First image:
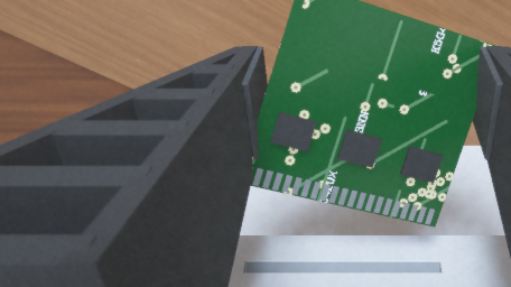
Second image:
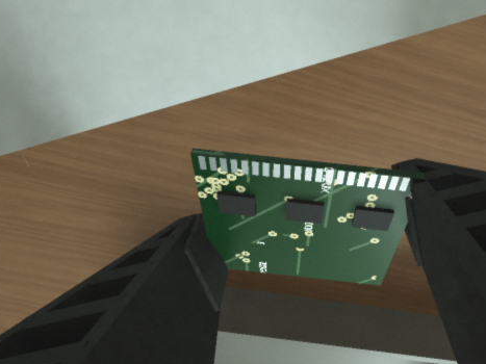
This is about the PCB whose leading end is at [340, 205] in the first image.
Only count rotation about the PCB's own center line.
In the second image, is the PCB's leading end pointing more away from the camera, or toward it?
toward

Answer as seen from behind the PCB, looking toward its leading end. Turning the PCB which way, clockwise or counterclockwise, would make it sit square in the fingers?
clockwise

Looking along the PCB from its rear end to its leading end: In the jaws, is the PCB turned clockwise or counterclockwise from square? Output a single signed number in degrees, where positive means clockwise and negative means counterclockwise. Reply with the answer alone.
-12

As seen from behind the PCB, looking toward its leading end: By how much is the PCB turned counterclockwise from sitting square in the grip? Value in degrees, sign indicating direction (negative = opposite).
12
